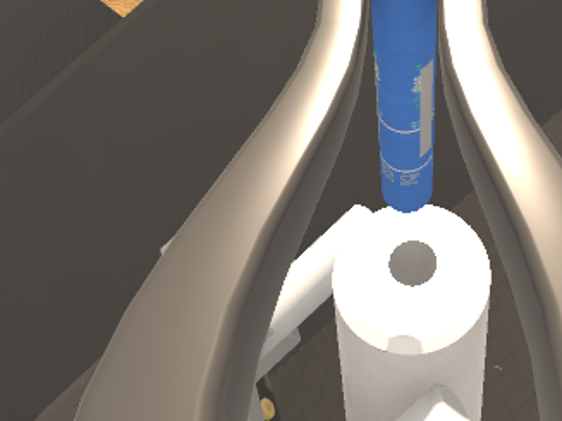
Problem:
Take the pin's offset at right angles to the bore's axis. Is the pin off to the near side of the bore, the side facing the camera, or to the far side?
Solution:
near
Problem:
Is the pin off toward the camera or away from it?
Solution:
toward
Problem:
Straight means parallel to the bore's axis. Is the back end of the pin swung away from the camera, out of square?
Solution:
No
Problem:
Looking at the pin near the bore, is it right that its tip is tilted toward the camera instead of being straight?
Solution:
No
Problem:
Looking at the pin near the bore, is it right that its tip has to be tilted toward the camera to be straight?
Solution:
Yes
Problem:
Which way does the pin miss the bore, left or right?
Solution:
left
